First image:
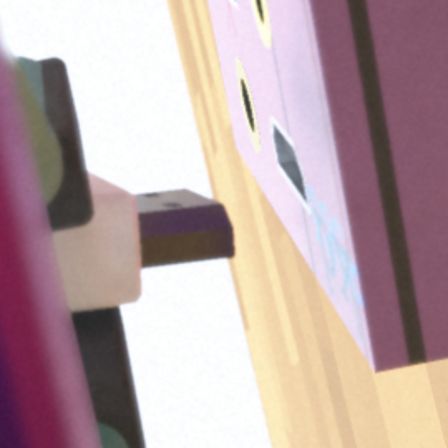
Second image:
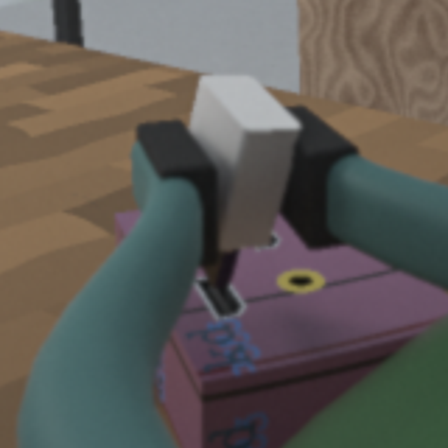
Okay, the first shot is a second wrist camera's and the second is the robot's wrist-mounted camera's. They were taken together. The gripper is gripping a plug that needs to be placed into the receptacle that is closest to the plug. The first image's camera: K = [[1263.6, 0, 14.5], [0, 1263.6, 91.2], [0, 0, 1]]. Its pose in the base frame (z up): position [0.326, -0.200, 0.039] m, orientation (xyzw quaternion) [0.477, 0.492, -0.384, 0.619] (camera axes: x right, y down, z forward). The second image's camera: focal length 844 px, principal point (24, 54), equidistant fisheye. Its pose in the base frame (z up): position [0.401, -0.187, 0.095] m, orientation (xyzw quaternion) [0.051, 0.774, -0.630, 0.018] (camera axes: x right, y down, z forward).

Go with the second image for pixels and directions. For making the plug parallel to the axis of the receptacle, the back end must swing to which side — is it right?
No

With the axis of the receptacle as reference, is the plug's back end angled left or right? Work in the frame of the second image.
Right

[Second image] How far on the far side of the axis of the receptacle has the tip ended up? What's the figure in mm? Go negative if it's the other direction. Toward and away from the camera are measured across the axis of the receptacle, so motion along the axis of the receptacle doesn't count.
-4.1

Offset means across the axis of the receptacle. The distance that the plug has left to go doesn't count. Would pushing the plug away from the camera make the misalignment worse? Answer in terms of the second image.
No

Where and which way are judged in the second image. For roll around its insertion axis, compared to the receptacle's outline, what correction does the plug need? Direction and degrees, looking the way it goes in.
Clockwise 7°

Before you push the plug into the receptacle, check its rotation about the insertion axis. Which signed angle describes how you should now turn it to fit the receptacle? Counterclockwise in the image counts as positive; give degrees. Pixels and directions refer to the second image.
-7°

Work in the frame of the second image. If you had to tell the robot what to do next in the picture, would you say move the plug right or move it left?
I'd say move it right.

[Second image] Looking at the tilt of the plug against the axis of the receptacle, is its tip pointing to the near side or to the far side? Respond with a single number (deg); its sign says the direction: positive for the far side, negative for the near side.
+9

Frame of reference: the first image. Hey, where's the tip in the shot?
(207, 218)

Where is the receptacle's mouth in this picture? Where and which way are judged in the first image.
(288, 159)

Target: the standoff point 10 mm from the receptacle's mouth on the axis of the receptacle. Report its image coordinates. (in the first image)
(183, 181)

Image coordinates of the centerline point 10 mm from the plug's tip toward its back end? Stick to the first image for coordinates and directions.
(102, 231)

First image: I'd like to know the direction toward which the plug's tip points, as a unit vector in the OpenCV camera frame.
[0.98, -0.09, 0.19]

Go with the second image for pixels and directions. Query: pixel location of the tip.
(209, 262)

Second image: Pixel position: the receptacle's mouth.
(220, 296)

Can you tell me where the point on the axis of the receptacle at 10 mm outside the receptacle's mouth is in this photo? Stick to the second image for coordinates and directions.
(219, 244)

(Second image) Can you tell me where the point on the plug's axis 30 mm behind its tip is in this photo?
(248, 102)

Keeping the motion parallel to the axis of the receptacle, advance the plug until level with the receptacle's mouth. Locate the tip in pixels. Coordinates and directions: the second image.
(209, 307)

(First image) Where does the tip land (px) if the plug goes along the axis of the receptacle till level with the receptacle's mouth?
(301, 199)

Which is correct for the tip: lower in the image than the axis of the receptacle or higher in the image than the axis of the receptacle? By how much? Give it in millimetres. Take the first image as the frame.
Lower, 3.8 mm

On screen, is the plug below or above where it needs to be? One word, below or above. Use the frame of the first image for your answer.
below
